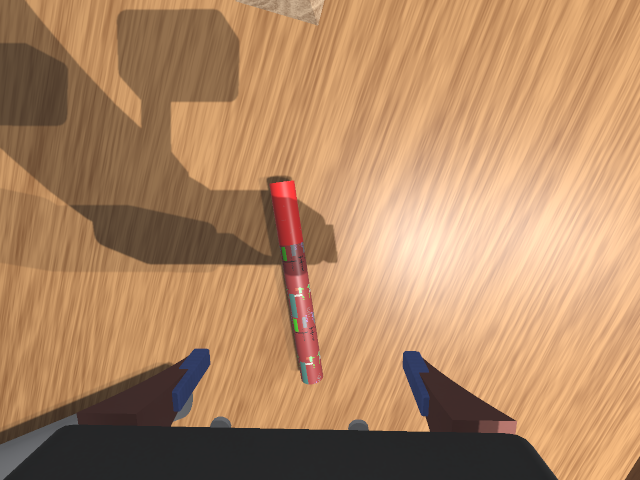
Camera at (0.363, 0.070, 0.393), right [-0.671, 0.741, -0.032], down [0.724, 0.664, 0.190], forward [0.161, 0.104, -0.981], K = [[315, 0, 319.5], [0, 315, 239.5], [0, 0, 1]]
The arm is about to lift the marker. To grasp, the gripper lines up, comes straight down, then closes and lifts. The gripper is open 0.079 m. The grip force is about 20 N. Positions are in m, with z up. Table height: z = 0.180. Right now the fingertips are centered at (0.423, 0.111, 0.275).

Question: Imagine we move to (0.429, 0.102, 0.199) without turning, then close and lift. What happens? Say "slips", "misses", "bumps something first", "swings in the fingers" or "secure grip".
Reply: misses
